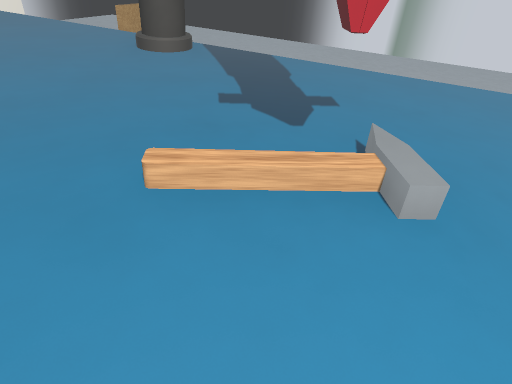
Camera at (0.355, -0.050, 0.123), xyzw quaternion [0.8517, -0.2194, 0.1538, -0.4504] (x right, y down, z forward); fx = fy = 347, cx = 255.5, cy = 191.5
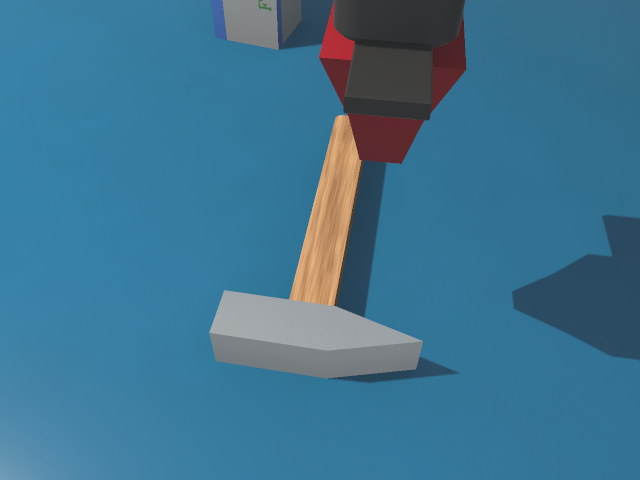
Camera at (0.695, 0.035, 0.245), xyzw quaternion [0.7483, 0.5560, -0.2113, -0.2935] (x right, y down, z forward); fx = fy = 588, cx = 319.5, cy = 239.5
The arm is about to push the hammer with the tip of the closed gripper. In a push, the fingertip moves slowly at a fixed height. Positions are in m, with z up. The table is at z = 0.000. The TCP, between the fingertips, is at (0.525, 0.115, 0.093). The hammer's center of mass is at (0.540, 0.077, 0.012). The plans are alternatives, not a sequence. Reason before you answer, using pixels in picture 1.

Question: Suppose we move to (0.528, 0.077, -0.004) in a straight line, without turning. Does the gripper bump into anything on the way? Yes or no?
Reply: Path of the gripper's tip: (354, 31) to (364, 193)
Height above the table: 0.093 m to -0.004 m
After 0.081 m, a finger hits the hammer at (359, 156).
Answer: Yes

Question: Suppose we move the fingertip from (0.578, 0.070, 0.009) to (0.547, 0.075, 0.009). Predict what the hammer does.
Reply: Center of mass: (384, 170)
Path: (426, 167) to (391, 172)
The line of the push goes through the center of mass.
That leaves almost no lever to turn it.
Answer: It slides along with almost no turn.

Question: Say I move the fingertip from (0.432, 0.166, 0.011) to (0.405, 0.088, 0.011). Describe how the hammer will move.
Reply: Center of mass: (384, 170)
Path: (183, 145) to (189, 215)
Looking along the push, its line passes 0.131 m right of the center of mass.
Pushing on the right turns it counterclockwise.
Answer: It slides, and turns counterclockwise by about 30° (seen from above).

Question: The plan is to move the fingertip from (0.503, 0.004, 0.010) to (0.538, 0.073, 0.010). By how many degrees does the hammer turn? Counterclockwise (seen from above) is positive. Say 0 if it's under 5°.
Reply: Center of mass: (384, 170)
Path: (445, 258) to (384, 176)
Looking along the push, its line passes 0.001 m left of the center of mass.
That leaves almost no lever to turn it.
Answer: 0

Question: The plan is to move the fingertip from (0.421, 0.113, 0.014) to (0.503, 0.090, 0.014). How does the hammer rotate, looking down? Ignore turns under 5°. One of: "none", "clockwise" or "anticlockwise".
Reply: Center of mass: (384, 170)
Path: (197, 180) to (330, 169)
Looking along the push, its line passes 0.003 m left of the center of mass.
The fingertip meets that side 79° from head-on, so it slides along it, and the force ends up left of the center of mass.
That turns it clockwise.
Answer: clockwise
